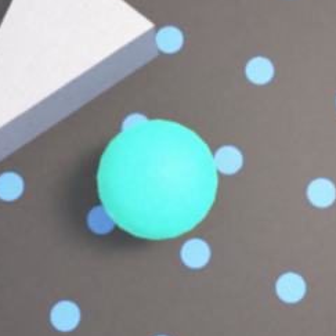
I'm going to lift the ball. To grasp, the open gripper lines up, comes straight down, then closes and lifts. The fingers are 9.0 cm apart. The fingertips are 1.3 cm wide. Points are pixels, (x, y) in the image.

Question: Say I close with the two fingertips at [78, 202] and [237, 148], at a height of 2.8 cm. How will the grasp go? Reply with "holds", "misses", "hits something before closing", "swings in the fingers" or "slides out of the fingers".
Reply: holds
